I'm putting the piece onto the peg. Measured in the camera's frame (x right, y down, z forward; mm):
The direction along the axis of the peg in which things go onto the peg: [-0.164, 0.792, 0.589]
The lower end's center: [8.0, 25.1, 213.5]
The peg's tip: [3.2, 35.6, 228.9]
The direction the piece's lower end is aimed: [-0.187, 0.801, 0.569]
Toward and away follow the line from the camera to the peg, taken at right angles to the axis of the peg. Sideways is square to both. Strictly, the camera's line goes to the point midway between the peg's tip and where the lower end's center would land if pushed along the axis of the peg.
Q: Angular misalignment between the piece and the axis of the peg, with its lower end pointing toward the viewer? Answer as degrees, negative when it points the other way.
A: 1

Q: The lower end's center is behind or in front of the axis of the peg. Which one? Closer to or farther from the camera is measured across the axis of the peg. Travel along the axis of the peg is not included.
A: In front

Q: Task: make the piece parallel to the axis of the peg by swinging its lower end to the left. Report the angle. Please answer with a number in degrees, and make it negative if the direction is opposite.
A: -1

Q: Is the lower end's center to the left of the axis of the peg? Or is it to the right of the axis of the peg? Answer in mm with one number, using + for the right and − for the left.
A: 3.0
